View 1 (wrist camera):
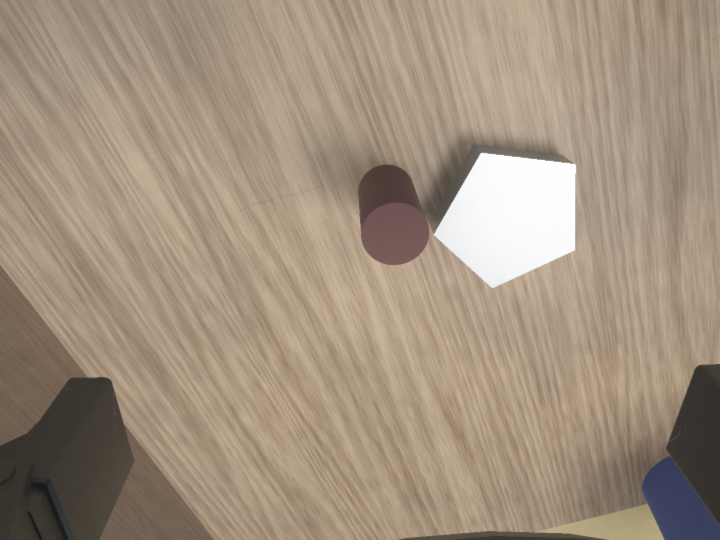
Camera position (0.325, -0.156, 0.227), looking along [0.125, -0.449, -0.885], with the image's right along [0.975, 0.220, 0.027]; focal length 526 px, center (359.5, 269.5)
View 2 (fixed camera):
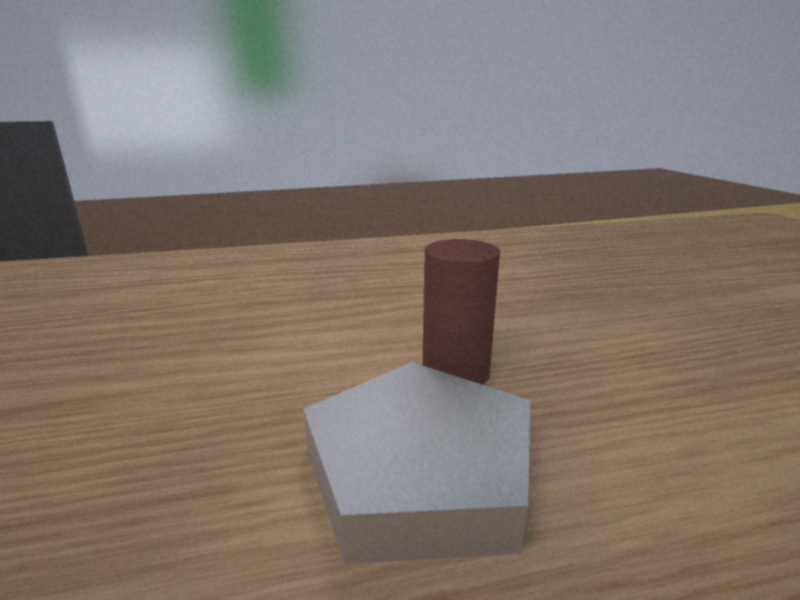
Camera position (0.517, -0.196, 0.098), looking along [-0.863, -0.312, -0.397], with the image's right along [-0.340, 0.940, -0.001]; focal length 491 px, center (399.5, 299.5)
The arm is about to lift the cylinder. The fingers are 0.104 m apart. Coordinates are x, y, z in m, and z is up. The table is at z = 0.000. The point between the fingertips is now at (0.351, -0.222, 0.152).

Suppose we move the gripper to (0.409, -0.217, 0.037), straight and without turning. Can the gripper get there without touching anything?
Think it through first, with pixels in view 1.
Path of the gripper's tip: (404, 415) to (521, 218)
Height above the table: 0.152 m to 0.037 m
After 0.117 m, a finger hits the cylinder at (374, 253).
Answer: No

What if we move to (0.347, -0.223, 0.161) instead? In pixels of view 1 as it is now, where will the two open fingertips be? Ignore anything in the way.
(79, 458) and (682, 443)

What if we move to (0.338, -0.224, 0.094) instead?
(151, 271) and (518, 265)

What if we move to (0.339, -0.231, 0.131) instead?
(105, 374) and (561, 364)
